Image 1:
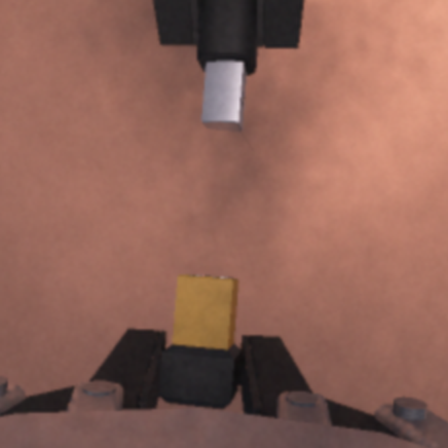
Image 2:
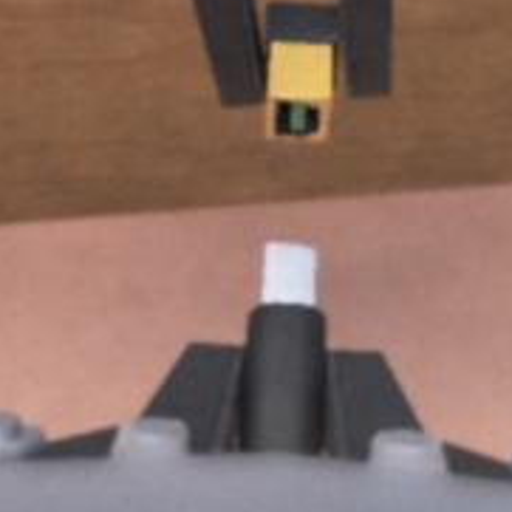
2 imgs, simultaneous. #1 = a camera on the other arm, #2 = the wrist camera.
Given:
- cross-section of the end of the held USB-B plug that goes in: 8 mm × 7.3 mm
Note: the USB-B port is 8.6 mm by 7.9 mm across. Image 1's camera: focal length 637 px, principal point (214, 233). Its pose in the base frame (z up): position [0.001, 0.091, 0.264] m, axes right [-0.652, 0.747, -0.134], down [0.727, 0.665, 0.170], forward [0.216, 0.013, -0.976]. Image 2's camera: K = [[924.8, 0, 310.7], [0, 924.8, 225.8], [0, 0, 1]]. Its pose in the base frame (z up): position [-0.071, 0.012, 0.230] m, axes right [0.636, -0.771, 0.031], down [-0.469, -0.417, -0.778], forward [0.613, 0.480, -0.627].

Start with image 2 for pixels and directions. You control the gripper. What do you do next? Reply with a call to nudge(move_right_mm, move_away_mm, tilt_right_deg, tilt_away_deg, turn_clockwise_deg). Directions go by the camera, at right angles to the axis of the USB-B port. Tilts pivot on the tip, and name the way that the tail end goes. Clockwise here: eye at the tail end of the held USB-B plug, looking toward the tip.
nudge(0.0, 0.0, 0, 0, 0)
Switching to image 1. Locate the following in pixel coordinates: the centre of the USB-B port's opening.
(209, 276)
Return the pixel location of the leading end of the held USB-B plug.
(221, 126)
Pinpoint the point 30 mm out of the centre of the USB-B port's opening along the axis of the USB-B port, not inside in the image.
(222, 124)
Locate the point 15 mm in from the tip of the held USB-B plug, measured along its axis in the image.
(227, 52)
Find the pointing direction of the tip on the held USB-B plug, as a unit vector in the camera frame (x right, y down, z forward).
[-0.08, 1.00, -0.05]
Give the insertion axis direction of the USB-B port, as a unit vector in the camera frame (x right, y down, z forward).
[-0.08, 1.00, -0.05]
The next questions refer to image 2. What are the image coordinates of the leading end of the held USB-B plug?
(290, 258)
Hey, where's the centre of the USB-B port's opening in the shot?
(297, 119)
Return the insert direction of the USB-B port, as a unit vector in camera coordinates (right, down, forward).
[0.03, -0.79, 0.61]
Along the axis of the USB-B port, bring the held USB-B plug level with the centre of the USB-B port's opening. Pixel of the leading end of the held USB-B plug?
(297, 119)
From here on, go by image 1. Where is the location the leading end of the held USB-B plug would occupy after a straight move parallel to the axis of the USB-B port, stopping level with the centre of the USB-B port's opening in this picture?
(209, 276)
